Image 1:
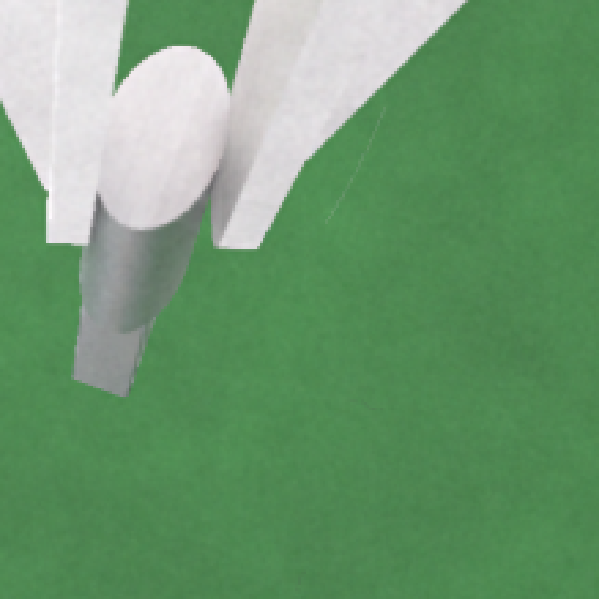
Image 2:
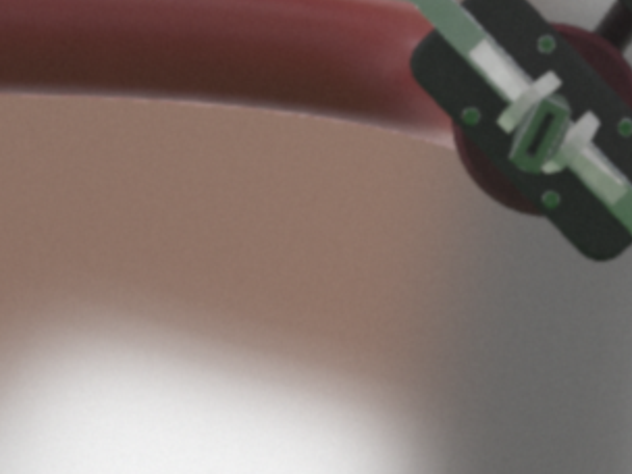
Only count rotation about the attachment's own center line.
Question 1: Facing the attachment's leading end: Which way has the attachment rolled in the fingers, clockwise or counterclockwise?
Counterclockwise
